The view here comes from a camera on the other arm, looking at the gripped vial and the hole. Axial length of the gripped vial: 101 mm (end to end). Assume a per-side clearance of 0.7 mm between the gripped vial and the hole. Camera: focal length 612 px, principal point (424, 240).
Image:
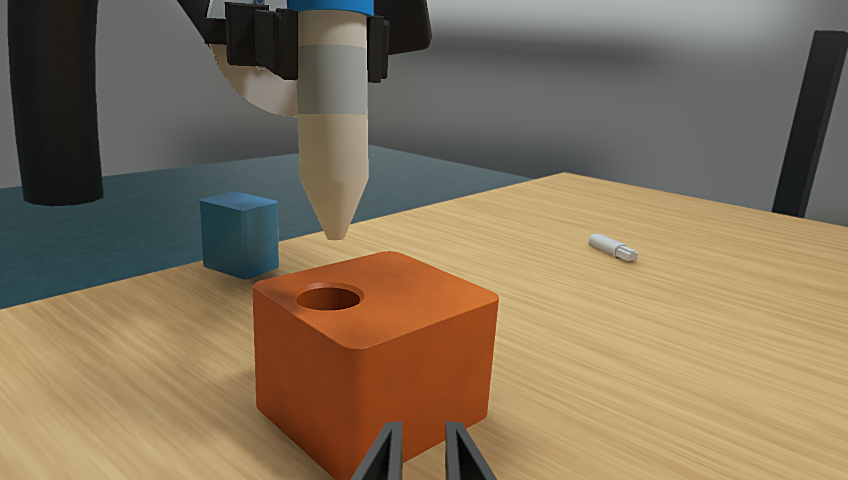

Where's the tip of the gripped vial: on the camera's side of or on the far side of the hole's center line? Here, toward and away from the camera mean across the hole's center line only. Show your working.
Tip at (335, 238), hole at (328, 295)
Gap along the axis ≈ 34.1 mm
Pushed straight in, it lands at (334, 314)
Its miss has a component of 19.1 px towards the camera
Scale that way ≈ 0.93 px/mm
Offset = 19.1 / 0.93 = 20.5 mm
Answer: camera's side
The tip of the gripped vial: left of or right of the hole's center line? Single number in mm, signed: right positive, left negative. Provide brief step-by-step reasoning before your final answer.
Tip at (335, 238), hole at (328, 295)
Gap along the axis ≈ 34.1 mm
Pushed straight in, it lands at (334, 314)
Its miss has a component of 6.4 px right
Scale that way ≈ 2.28 px/mm
Offset = 6.4 / 2.28 = 2.8 mm
Answer: 2.8
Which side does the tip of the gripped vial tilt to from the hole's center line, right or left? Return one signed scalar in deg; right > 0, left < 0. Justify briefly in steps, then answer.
Tip at (335, 238)
50 mm back along its center line: (332, 114)
If it were straight, that would be at (337, 115)
The difference has a component of 4.3 px left
At about 2.59 px/mm, that's 4.3 / 2.59 = 1.7 mm
Its back end leans asin(1.7 / 50) = 2° that way, so its tip points right
Answer: 2
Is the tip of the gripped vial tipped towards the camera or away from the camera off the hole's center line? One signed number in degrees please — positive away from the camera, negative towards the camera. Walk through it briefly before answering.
If it were straight, the gripped vial would be seen about 72° from end-on
It's seen about 80° from end-on
Its back end leans 80 - 72 = 8° away from the camera, so its tip points towards the camera
Answer: -8
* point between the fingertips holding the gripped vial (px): (334, 47)
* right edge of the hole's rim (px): (360, 295)
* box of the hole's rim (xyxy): [296, 283, 360, 308]
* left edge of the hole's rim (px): (296, 295)
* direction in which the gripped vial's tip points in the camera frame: [0.00, 0.98, 0.17]
